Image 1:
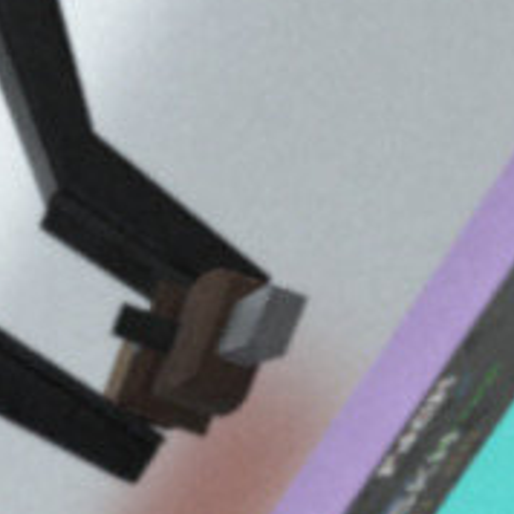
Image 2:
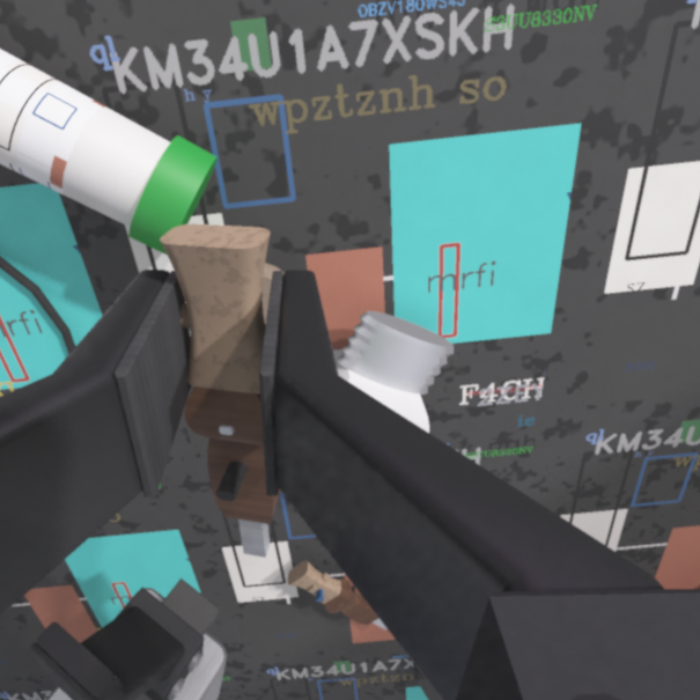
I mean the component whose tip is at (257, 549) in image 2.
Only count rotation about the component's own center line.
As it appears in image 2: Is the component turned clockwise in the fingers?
yes
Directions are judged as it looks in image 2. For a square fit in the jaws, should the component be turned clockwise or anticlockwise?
anticlockwise
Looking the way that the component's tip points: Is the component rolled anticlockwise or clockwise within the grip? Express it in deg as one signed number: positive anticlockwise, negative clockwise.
-12.6
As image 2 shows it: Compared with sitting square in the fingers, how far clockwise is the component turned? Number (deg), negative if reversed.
+12.6
